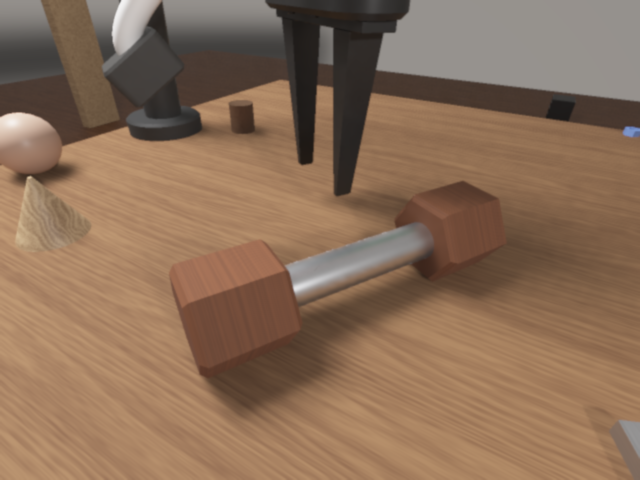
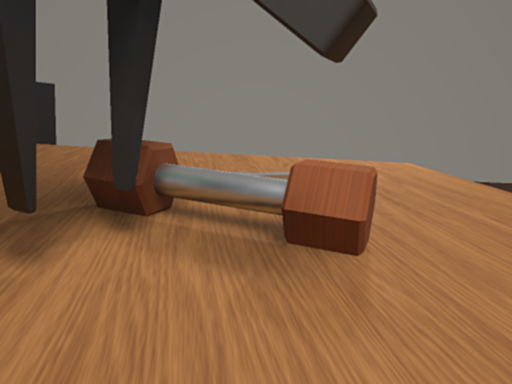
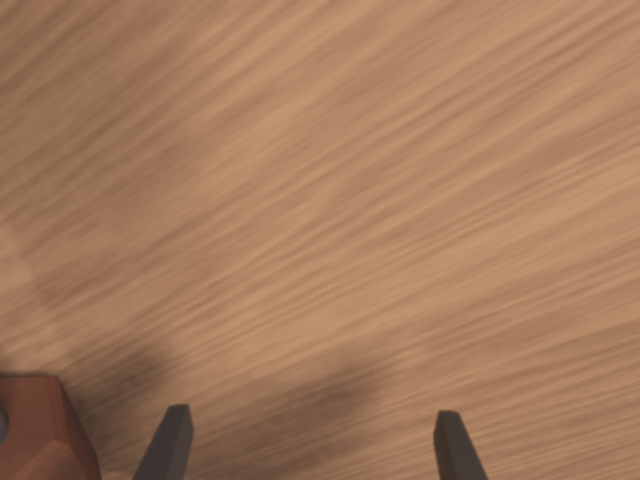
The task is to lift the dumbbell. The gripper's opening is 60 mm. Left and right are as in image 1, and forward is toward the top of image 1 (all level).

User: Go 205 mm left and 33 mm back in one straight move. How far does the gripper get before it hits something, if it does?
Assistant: All the way
